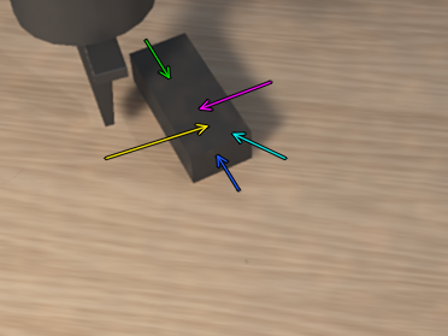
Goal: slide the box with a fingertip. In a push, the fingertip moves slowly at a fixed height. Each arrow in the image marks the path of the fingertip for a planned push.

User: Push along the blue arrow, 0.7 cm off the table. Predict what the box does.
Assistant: It slides along with almost no turn.
